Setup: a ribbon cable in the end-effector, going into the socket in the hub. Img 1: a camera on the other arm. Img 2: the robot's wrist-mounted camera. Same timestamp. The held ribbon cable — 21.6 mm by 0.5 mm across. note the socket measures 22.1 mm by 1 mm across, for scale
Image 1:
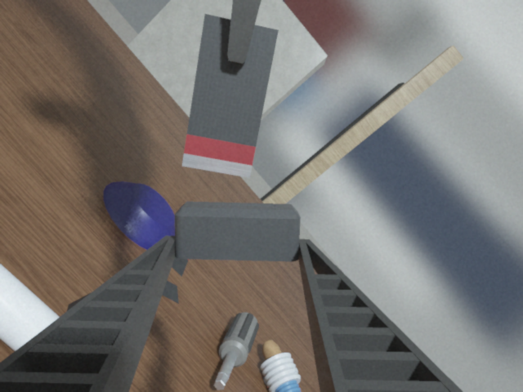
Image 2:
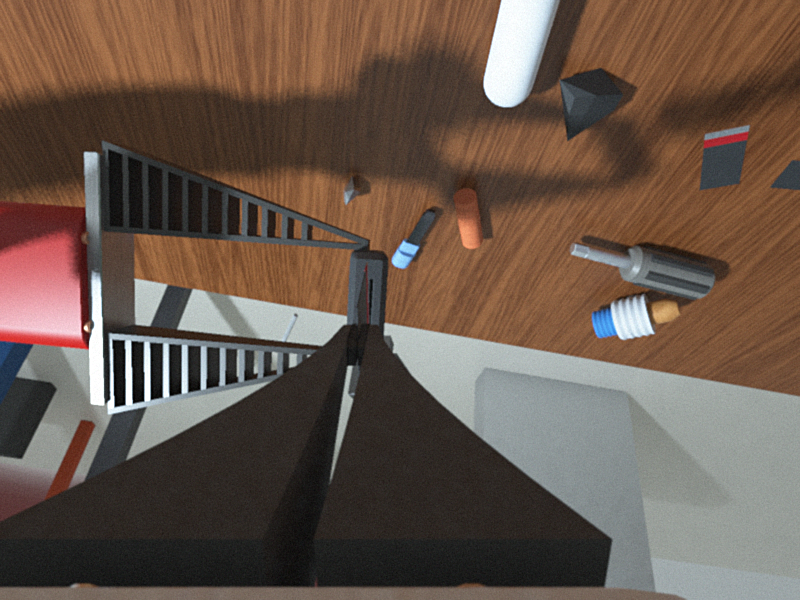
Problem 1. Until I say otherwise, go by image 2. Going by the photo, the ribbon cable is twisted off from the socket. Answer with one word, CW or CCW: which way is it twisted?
CCW
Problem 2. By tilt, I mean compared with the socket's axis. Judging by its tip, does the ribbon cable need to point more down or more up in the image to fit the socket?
down
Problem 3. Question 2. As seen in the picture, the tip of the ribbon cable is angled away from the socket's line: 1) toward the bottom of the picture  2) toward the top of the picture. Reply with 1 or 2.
2
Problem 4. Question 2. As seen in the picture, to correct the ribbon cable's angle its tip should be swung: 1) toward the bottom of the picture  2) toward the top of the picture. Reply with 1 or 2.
1
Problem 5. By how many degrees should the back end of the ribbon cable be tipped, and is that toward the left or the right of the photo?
4.2°, toward the right.
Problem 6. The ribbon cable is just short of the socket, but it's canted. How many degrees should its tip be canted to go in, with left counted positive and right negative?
+4.2°
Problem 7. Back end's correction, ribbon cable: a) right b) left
a
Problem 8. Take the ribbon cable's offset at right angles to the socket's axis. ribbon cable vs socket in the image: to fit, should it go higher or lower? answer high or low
low
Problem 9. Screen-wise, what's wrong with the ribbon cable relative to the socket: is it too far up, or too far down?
It's too far up on the screen.
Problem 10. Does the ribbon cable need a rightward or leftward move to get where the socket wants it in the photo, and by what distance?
Rightward, 0.9 mm
